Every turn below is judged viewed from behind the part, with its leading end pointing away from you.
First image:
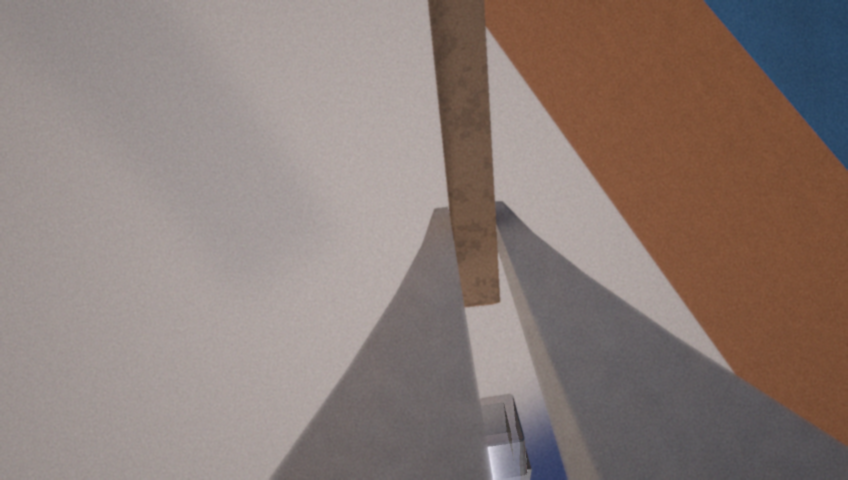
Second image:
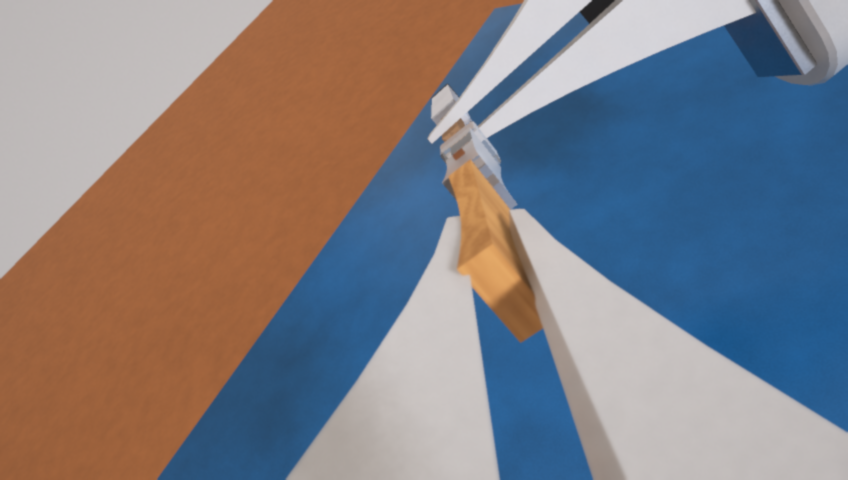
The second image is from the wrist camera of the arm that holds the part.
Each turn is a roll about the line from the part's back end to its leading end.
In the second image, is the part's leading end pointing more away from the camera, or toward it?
Away
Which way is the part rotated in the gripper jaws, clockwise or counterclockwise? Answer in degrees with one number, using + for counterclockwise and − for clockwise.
+31
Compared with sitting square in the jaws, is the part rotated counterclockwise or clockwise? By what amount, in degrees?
Counterclockwise, 31°
